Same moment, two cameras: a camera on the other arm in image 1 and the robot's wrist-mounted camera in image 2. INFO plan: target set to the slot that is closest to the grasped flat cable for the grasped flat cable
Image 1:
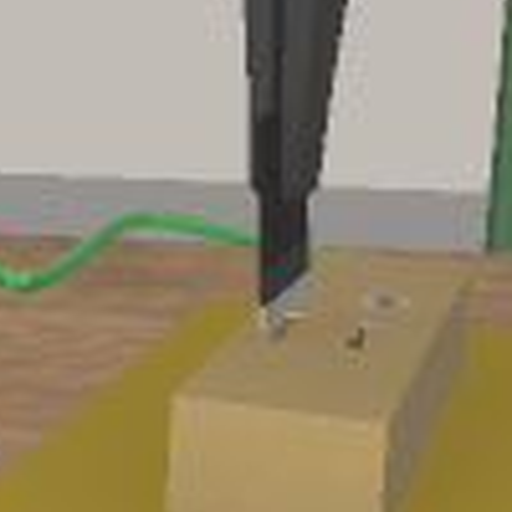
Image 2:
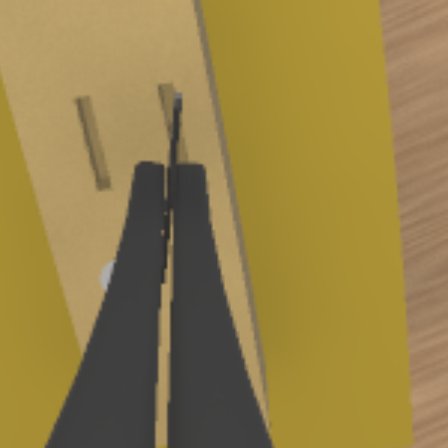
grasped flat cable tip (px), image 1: (285, 309)
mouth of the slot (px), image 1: (284, 327)
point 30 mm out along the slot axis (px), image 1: (295, 146)
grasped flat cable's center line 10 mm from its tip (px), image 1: (284, 253)
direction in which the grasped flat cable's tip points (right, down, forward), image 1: [0.05, 0.92, 0.39]
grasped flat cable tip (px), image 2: (173, 142)
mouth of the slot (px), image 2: (174, 133)
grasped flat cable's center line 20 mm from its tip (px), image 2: (171, 184)
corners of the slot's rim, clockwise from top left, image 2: (158, 86), (171, 84), (190, 178), (177, 180)
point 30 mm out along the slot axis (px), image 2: (172, 245)
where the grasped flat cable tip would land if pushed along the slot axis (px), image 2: (174, 132)
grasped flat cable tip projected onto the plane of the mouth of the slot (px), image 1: (284, 327)
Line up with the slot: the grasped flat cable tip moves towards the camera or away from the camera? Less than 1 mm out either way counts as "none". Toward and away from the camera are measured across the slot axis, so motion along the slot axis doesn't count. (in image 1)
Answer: none
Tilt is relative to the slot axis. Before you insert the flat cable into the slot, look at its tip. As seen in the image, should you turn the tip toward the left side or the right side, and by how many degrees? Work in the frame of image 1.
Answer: The left side, 4 degrees
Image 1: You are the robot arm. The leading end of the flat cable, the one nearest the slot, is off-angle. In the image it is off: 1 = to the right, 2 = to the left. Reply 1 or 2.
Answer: 1
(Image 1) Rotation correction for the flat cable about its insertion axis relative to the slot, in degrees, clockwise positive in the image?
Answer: -15
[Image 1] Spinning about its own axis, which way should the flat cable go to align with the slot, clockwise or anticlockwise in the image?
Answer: It should go anticlockwise.
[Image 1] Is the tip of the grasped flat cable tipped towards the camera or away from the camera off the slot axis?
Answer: away
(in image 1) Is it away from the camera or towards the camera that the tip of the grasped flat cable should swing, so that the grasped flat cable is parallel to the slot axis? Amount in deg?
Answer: 13° towards
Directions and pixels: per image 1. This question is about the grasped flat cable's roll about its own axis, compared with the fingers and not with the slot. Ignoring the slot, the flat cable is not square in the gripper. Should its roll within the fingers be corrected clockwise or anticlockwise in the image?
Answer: Anticlockwise
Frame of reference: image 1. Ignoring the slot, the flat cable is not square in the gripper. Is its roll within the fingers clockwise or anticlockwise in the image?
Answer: Clockwise
